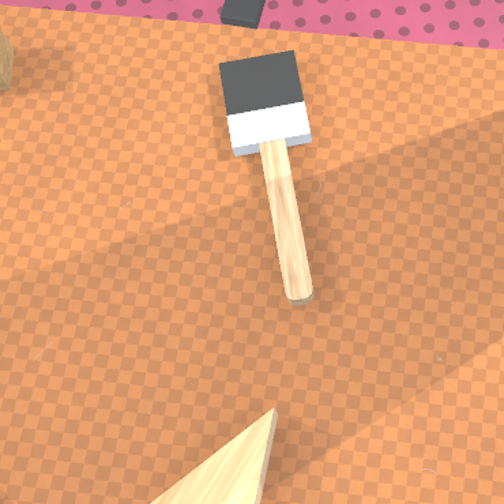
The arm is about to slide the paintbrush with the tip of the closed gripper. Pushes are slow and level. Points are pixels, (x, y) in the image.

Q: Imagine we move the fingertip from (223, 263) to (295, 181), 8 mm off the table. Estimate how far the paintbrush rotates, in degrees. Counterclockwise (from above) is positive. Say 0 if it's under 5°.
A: 19
